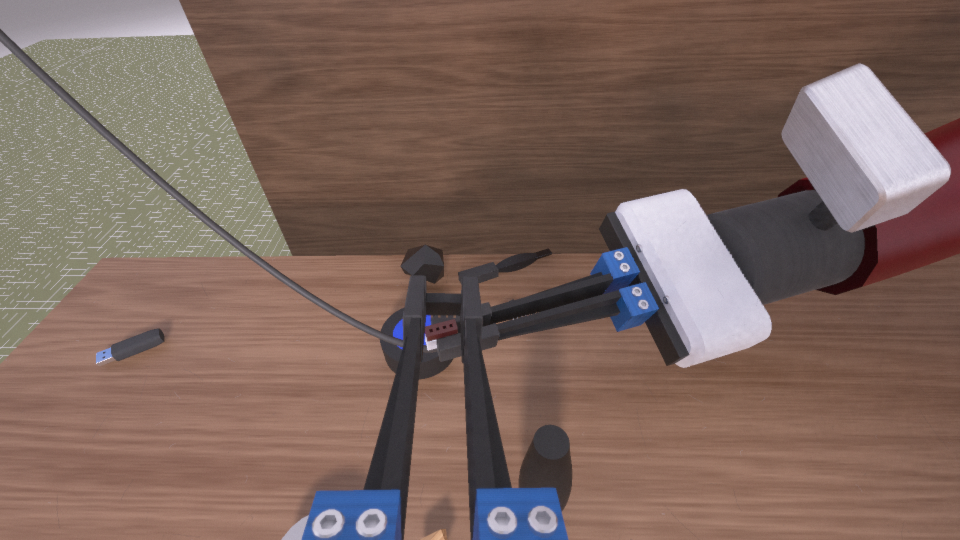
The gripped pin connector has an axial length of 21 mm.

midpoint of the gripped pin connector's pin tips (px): (443, 316)
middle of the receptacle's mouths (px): (441, 327)
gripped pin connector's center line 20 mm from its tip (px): (443, 298)
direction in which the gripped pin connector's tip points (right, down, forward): [-0.08, 0.46, 0.88]
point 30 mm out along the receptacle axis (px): (441, 304)
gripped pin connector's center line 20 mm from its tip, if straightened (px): (443, 298)
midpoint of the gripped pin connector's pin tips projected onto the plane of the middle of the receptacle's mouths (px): (442, 334)
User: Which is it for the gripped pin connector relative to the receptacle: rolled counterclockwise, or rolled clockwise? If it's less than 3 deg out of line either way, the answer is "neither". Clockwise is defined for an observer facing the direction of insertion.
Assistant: clockwise
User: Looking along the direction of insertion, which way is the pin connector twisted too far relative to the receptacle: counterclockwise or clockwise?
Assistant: clockwise
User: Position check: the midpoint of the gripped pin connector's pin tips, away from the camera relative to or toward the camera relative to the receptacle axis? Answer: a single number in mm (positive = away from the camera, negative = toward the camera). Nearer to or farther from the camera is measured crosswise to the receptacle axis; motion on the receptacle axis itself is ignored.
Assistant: -3.4
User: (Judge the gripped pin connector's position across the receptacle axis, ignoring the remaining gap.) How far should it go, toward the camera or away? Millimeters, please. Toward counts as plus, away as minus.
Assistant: -3.4 mm
